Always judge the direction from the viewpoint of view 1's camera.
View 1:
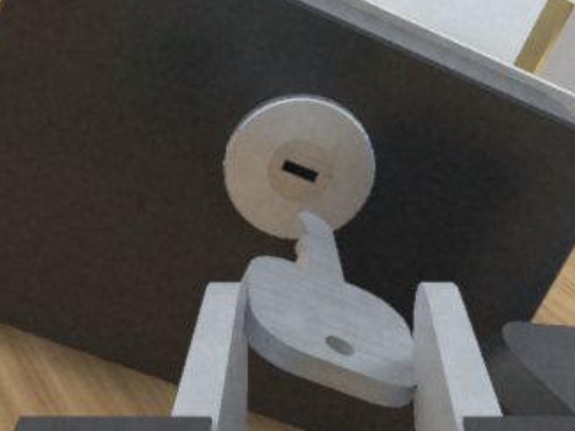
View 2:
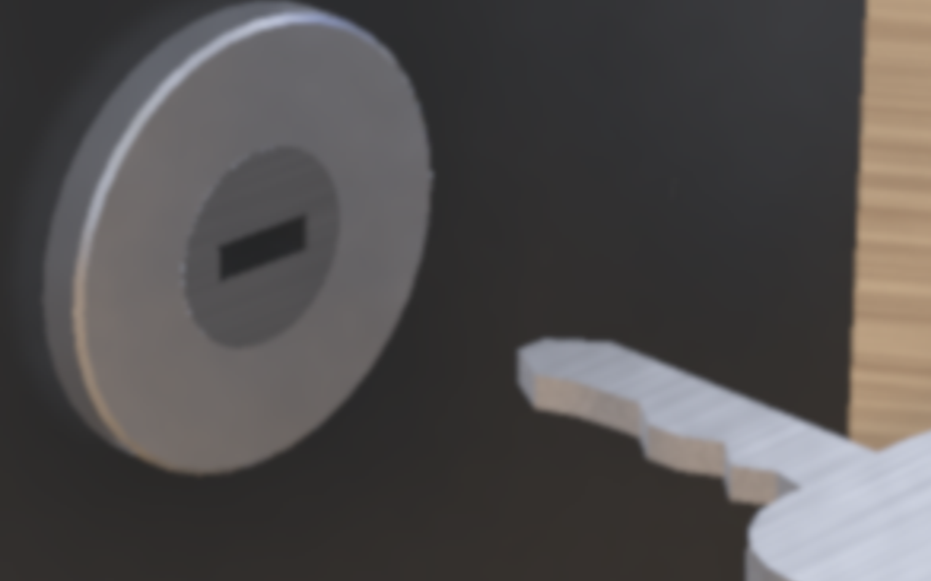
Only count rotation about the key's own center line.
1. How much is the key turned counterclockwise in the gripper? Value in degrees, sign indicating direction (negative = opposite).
-25
